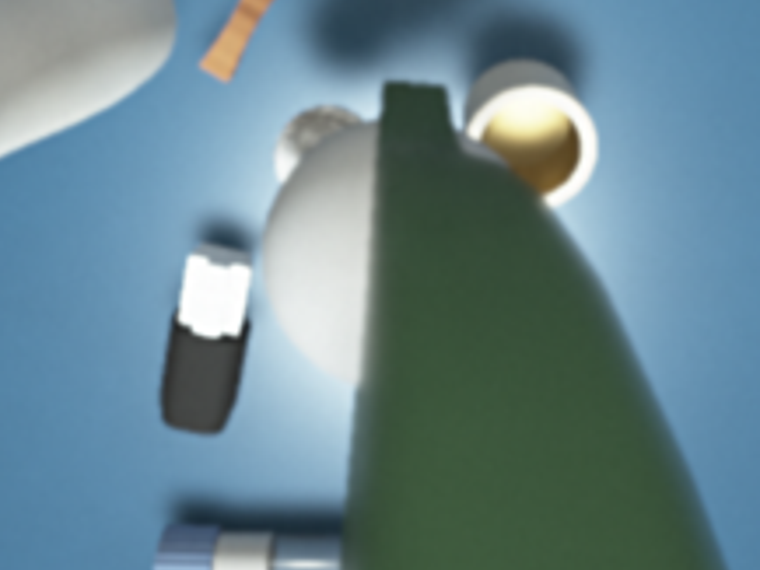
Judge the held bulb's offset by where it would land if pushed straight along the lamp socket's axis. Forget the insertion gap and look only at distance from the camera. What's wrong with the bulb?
Too close to the camera.
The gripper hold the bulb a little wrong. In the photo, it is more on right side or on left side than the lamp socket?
Left side
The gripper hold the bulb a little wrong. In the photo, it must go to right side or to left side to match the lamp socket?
Right side
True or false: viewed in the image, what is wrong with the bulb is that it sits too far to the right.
False
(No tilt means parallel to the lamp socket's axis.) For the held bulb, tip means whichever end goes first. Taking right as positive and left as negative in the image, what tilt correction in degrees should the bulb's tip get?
21.5°
